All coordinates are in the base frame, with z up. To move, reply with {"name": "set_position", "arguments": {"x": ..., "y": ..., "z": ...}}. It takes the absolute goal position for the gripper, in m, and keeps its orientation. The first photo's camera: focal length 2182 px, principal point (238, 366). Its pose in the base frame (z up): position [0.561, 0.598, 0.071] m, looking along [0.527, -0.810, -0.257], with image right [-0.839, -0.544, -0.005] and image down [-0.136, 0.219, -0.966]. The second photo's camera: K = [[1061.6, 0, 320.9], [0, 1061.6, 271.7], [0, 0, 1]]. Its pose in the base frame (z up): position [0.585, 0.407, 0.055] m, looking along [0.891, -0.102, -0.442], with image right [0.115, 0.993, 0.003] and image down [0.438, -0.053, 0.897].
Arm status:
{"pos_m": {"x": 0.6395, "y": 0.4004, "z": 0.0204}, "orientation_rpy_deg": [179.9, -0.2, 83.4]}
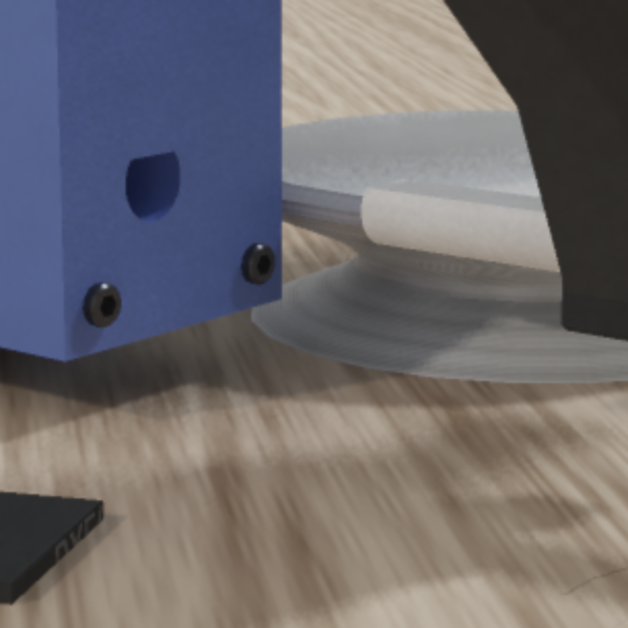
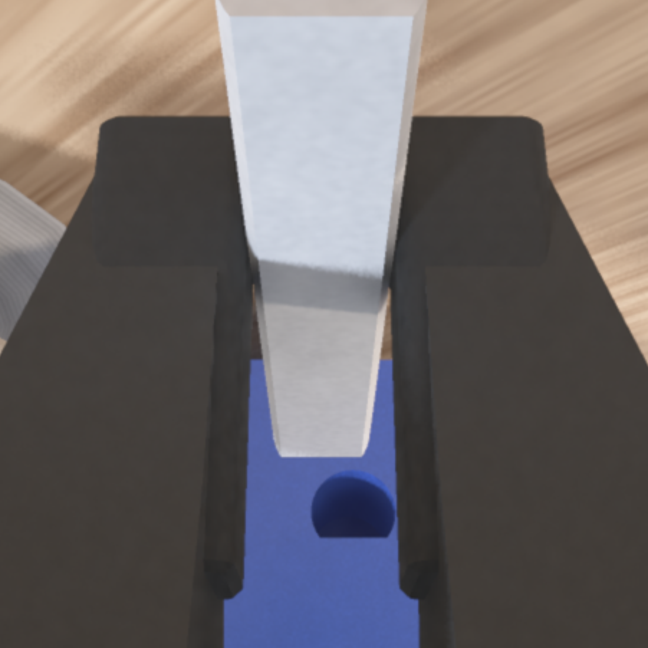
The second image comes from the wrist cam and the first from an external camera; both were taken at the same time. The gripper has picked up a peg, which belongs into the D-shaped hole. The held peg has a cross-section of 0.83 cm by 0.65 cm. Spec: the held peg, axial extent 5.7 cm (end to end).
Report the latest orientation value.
[179.9, -0.2, 83.4]
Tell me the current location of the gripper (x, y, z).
{"x": 0.6395, "y": 0.4004, "z": 0.0204}
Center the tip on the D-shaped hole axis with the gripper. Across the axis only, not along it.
{"name": "set_position", "arguments": {"x": 0.6399, "y": 0.4039, "z": 0.0203}}
